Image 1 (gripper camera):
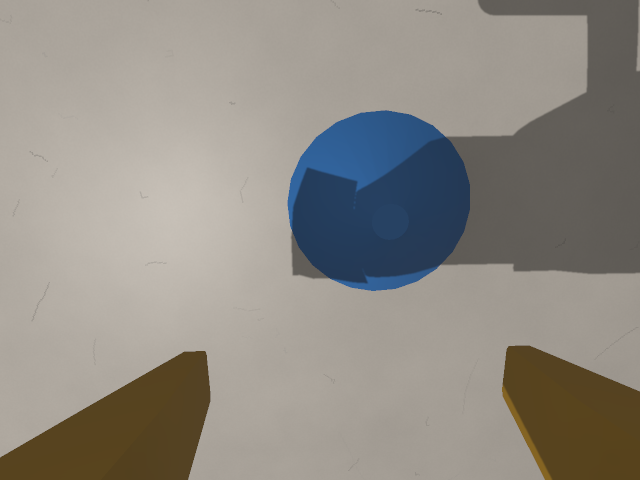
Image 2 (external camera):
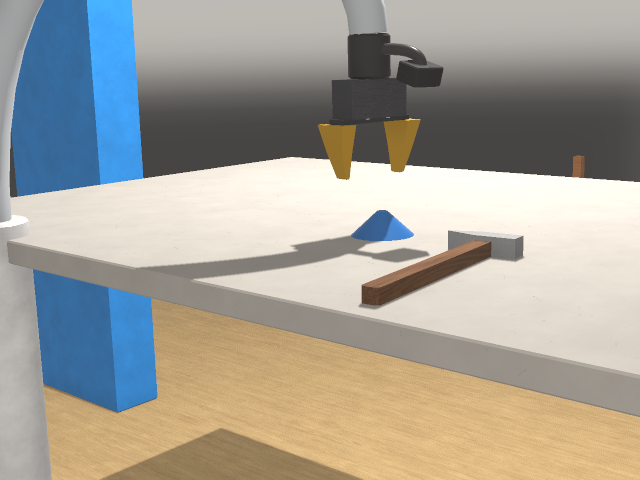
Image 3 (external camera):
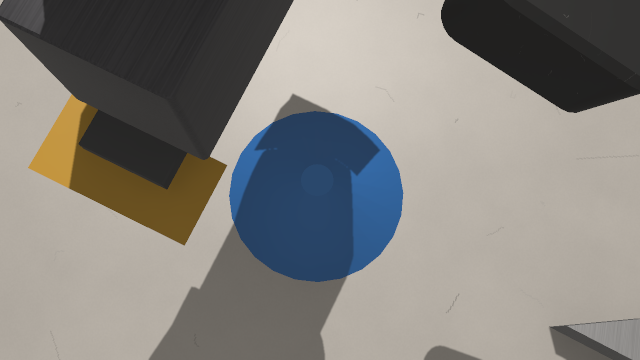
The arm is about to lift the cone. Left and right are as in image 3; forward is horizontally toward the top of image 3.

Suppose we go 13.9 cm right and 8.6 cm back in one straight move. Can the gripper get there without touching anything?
Yes.
